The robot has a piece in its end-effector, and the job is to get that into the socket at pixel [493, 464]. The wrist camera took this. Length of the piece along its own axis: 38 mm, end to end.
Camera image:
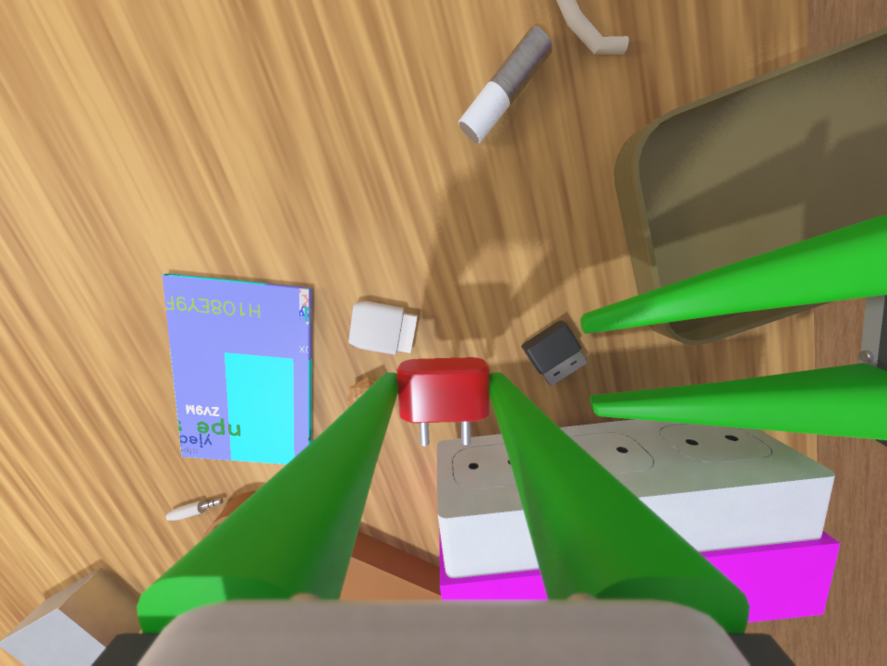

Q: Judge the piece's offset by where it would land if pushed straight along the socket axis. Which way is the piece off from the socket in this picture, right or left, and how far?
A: Left, 21 mm
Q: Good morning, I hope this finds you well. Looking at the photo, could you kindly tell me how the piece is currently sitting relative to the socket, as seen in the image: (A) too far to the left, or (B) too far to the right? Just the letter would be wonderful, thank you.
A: A
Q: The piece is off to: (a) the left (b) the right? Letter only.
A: a
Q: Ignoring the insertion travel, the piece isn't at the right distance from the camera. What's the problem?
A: It's too close to the camera.
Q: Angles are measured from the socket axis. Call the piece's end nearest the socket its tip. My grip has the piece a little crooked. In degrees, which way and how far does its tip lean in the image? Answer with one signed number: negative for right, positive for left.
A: 4°
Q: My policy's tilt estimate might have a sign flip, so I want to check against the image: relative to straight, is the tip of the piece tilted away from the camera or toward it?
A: The tip is tilted toward the camera.
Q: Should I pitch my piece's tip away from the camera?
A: Yes.
